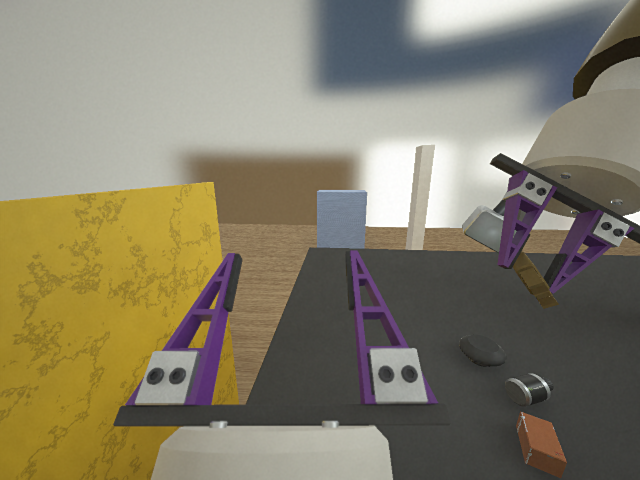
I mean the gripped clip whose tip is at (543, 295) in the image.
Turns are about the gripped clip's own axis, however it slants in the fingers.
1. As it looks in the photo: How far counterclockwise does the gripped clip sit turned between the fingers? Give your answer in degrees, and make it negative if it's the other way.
-23.5
